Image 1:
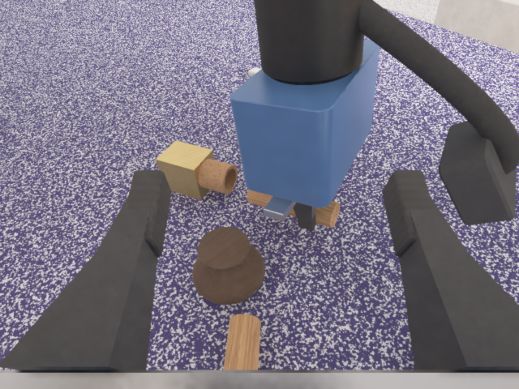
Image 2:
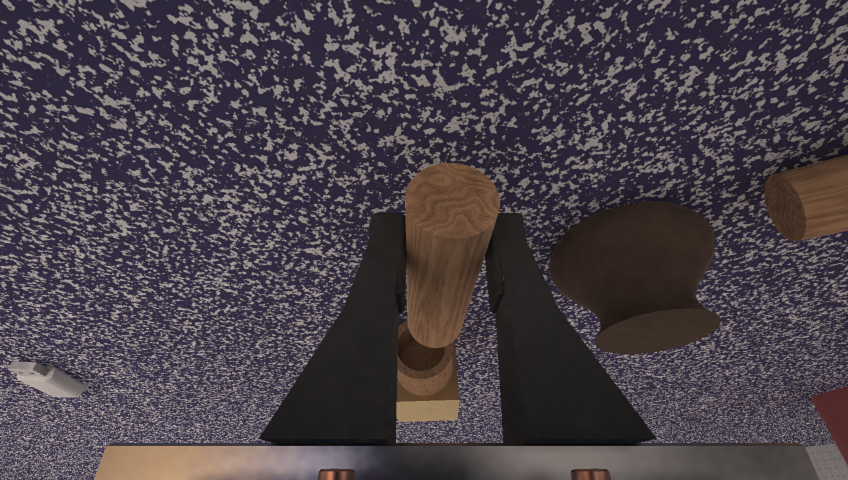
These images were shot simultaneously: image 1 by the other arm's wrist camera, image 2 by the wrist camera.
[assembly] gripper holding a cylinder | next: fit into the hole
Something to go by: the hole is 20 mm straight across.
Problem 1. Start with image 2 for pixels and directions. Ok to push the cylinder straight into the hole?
Not yet. Swing the cylinder's rear end 4° to the left and 4° further from the camera, pivoting on its tip. Move the cylinder 6 mm to the left and 1 mm further from the camera. Then guide it straight in.
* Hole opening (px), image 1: (230, 179)
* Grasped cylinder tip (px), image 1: (253, 191)
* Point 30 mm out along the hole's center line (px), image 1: (261, 188)
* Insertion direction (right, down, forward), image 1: [-0.90, -0.26, 0.35]
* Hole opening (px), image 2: (421, 346)
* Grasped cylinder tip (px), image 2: (434, 320)
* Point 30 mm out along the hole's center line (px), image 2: (416, 315)
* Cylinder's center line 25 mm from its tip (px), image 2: (439, 291)
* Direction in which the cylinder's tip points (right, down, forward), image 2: [-0.03, 0.52, 0.85]
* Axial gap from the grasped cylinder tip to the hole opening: 25 mm
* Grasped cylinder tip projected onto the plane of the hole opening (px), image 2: (436, 346)
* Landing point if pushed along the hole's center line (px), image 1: (226, 184)
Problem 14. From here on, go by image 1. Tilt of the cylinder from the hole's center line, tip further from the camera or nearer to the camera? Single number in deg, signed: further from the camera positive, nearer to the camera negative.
+6
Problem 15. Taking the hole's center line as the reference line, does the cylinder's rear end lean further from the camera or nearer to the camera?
Nearer
